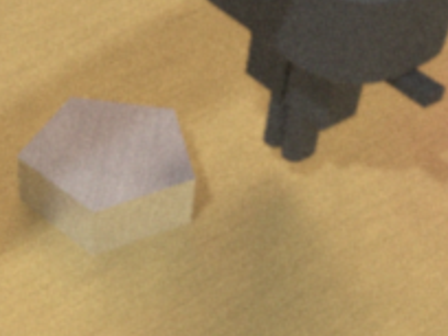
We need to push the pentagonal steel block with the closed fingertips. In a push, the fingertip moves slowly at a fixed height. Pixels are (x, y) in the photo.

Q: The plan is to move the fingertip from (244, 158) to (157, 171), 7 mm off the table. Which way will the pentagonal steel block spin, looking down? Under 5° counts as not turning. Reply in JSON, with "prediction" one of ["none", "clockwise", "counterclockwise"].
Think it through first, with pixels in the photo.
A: In the photo, it goes mostly left.
The center of mass is at (109, 170). Projected to the push's height, it's at (109, 177).
The push's line passes through the center of mass.
Pushing left, through the center of mass, slides it with almost no turn.
Answer: {"prediction": "none"}
